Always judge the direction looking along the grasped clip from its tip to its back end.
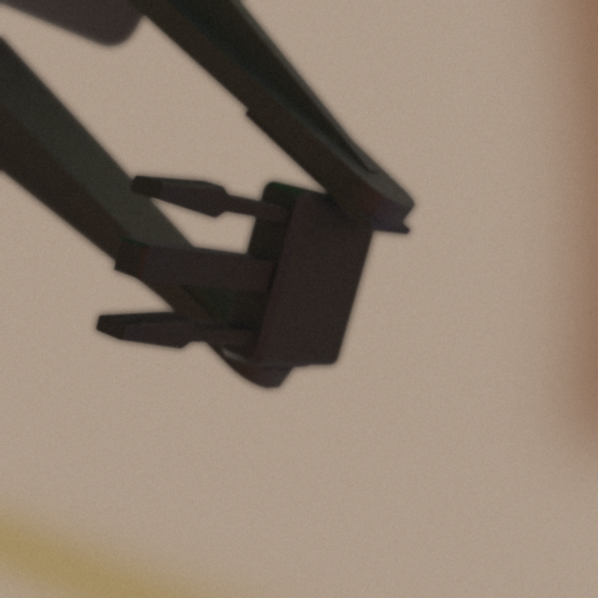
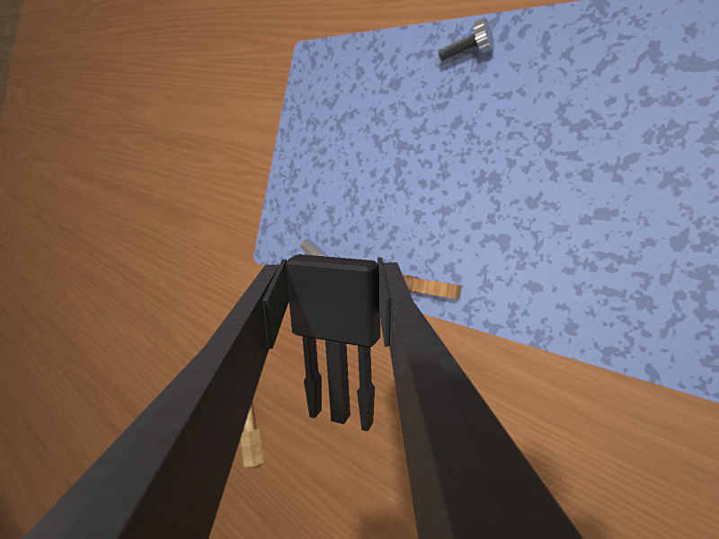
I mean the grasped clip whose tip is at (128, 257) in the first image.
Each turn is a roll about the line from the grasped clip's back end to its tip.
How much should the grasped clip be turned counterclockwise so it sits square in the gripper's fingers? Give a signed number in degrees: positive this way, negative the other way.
-24
